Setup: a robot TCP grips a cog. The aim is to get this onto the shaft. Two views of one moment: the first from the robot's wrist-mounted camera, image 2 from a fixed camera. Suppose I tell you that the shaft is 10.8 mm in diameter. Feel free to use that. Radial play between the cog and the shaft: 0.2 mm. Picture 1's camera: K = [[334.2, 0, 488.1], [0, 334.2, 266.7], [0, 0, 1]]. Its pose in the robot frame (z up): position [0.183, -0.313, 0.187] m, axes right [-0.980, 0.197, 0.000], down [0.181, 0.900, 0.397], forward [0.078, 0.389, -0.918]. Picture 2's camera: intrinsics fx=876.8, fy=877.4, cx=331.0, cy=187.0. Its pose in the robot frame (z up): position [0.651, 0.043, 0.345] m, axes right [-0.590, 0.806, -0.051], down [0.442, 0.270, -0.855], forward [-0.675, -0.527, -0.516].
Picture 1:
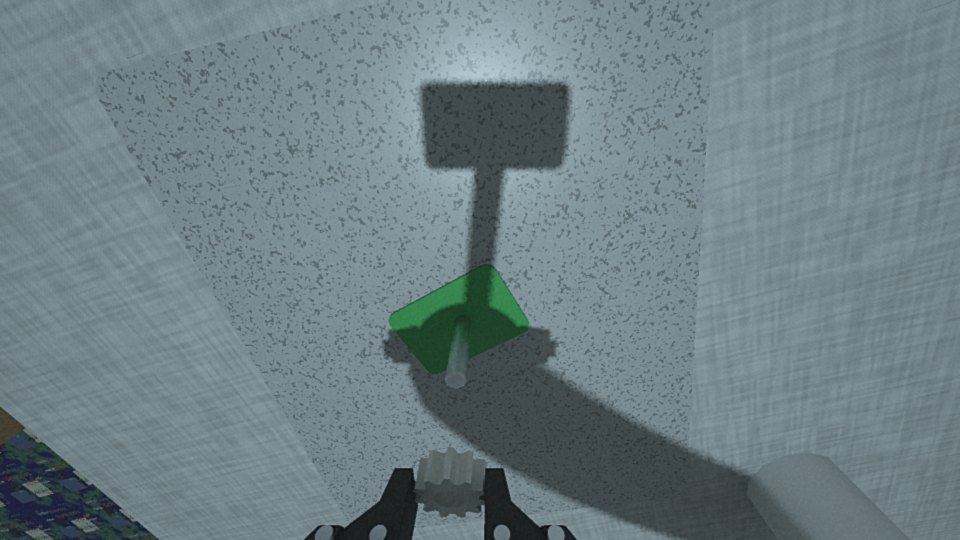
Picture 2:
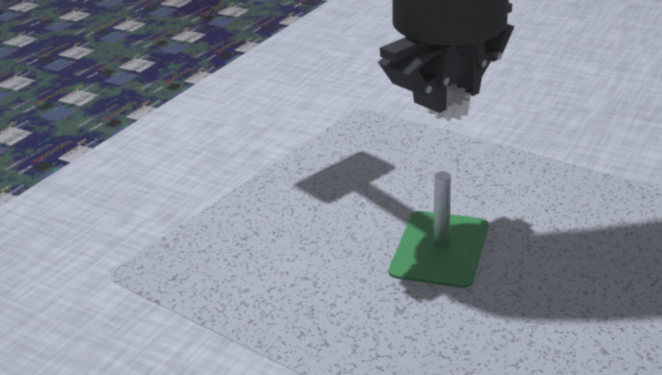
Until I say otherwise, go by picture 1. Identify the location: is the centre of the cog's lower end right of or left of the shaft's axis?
right
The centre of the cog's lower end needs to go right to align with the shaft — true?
no
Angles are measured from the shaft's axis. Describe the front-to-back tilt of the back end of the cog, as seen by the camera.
Leaning away from the camera
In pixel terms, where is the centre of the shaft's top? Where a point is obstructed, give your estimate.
(455, 381)
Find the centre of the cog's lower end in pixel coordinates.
(454, 468)
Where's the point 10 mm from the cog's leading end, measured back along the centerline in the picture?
(450, 497)
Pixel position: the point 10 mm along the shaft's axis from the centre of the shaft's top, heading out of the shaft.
(453, 396)
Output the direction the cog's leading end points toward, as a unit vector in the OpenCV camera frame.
[0.04, -0.50, 0.86]
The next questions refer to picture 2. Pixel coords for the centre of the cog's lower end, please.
(447, 109)
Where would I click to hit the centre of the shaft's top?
(442, 174)
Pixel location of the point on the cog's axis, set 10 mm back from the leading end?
(449, 95)
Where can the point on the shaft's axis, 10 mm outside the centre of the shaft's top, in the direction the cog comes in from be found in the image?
(443, 161)
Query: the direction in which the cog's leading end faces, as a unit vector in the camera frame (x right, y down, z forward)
[0.00, 0.79, 0.61]
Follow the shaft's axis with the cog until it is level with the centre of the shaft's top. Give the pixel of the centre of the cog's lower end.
(446, 172)
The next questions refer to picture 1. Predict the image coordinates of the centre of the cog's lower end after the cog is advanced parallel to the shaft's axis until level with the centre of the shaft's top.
(462, 381)
